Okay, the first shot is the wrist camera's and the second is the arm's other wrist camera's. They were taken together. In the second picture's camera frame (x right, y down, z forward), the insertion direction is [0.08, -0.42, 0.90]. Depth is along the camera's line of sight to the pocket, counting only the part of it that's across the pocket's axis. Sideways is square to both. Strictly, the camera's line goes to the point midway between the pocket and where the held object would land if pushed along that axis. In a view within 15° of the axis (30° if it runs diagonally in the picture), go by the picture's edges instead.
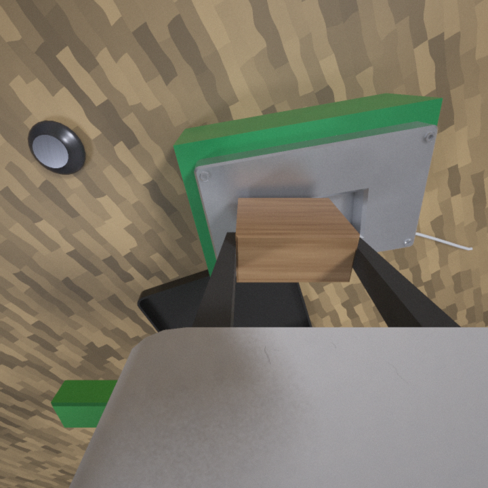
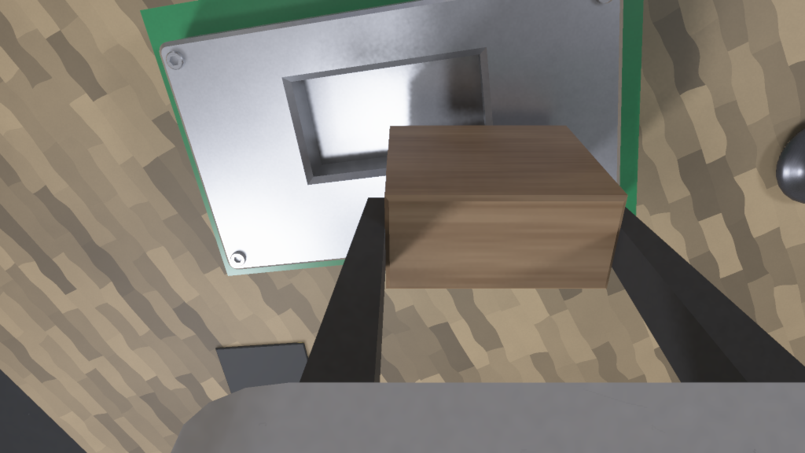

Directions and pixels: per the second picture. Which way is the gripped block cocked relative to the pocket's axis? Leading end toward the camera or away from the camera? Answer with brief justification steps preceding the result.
Leading end at (474, 162)
30 mm back along its center line: (489, 207)
If it were straight, that would be at (480, 200)
The difference has a component of 5.8 px away from the camera
At about 3.74 px/mm, that's 5.8 / 3.74 = 1.6 mm
Its rear end leans asin(1.6 / 30) = 3° that way, so its leading end points toward the camera
=> Toward
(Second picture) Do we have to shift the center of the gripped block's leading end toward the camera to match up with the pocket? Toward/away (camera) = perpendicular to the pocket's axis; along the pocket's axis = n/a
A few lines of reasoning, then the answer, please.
The second picture: leading end at (474, 162), pocket at (390, 120)
The first picture: leading end at (281, 216), pocket at (318, 222)
Let g be the gap along the axis, d the offset away from the second picture's camera, and s the offset to the right in the second picture
s ≈ 26.9 mm
In the second picture it looks 1.5 mm out along the axis: 0.26 g + 0.92 d - 0.3 s = 1.5
In the first picture it looks -14.2 mm out along the axis: 0.54 g - 0.63 d - 0.56 s = -14.2
Solving: g = 10.3 mm, d = 7.5 mm
=> Yes
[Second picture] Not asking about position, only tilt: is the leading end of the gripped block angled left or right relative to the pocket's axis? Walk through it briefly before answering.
Leading end at (474, 162)
30 mm back along its center line: (489, 207)
If it were straight, that would be at (480, 200)
The difference has a component of 10.1 px right
At about 4.05 px/mm, that's 10.1 / 4.05 = 2.5 mm
Its rear end leans asin(2.5 / 30) = 5° that way, so its leading end points left
=> Left
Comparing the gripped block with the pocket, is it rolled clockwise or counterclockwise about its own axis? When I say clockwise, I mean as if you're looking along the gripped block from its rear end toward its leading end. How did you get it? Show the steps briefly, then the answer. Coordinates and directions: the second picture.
Across its leading end, its midline runs from (393, 162) to (556, 162)
Matched to the pocket, that would run from (394, 174) to (556, 151)
So it's rolled about 9° clockwise
=> Clockwise
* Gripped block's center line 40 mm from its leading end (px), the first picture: (292, 250)
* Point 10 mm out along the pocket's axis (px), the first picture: (323, 229)
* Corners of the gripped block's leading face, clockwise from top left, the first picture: (239, 198), (326, 198), (321, 233), (240, 233)
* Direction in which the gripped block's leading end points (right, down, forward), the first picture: [0.00, -0.48, 0.88]
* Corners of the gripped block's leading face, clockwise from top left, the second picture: (392, 127), (561, 127), (551, 195), (393, 195)
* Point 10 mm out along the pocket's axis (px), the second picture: (387, 129)
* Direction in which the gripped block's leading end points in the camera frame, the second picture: [0.00, -0.48, 0.88]
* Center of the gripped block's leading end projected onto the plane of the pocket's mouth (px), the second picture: (473, 152)
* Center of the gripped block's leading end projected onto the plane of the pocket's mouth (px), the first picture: (278, 209)
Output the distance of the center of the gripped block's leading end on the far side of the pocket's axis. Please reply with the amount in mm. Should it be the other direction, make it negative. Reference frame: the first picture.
-22.1
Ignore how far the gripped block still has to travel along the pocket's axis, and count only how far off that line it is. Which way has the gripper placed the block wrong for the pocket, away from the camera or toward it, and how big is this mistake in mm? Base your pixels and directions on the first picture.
Toward the camera, 22.1 mm.
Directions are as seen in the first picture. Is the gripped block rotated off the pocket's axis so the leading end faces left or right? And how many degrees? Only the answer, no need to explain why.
Right, 2°
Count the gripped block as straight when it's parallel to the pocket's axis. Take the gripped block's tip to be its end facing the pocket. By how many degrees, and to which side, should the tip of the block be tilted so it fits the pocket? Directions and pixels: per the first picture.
2° to the left
